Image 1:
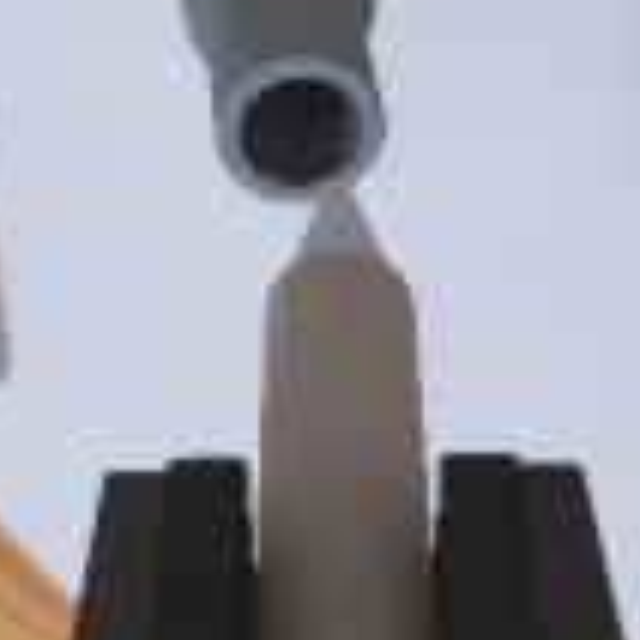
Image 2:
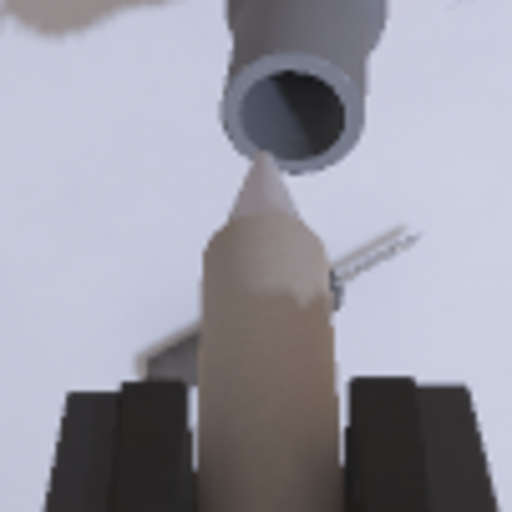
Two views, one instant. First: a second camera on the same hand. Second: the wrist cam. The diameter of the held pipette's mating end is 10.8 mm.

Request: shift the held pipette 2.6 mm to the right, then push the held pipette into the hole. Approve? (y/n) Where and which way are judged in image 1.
No. That move goes the wrong way. Tilt the held pipette's tail end 5° to the right, pivoting on its tip. Move the held pipette 2.6 mm to the left. Then push it straight in.
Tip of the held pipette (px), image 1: (337, 185)
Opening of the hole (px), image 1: (300, 132)
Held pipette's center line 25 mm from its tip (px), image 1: (340, 344)
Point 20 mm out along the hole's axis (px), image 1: (319, 244)
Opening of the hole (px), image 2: (292, 116)
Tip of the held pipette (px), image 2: (263, 159)
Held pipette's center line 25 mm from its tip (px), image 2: (265, 291)
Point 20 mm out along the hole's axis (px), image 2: (280, 211)
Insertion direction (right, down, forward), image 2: [0.07, -0.59, 0.81]
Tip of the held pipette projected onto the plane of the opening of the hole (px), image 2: (270, 114)
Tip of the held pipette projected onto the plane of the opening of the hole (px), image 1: (327, 132)
